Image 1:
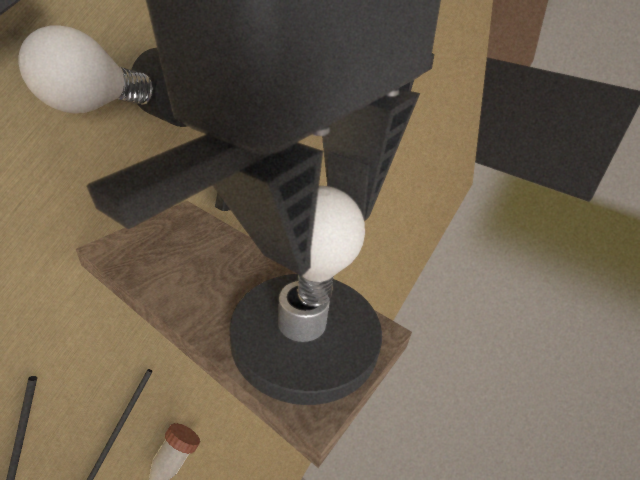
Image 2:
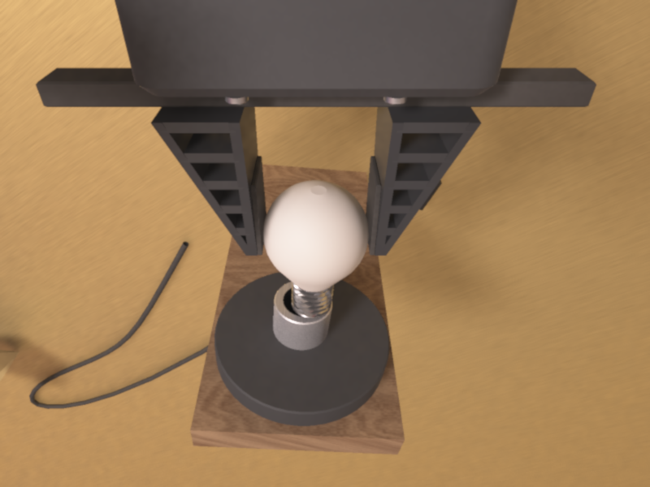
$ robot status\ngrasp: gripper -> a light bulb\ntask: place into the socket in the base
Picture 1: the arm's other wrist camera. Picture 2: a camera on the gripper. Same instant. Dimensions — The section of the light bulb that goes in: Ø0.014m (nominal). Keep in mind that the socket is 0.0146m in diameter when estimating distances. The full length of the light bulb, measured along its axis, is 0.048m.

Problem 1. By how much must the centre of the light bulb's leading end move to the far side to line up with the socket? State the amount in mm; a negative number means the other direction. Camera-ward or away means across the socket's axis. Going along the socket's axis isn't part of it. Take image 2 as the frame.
+2.6
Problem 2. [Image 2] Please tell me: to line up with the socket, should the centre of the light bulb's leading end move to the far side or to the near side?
Far side
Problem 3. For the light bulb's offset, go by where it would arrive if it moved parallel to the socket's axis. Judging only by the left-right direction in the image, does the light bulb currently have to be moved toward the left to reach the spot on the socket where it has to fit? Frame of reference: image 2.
Yes
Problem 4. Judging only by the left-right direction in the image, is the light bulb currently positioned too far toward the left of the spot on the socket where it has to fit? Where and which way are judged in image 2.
No
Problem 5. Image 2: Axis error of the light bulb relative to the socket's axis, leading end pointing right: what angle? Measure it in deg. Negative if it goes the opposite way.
+2.4
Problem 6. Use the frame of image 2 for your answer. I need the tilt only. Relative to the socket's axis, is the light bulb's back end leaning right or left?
Left
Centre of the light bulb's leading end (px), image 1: (314, 294)
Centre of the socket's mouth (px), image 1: (304, 297)
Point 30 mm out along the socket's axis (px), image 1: (310, 237)
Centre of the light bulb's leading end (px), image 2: (311, 304)
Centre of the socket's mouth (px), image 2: (303, 300)
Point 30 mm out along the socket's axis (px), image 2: (310, 236)
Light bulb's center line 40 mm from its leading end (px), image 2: (317, 212)
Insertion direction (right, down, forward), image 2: [-0.09, 0.74, 0.66]
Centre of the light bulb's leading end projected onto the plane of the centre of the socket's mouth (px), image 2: (311, 307)
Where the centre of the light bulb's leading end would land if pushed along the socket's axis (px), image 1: (314, 297)
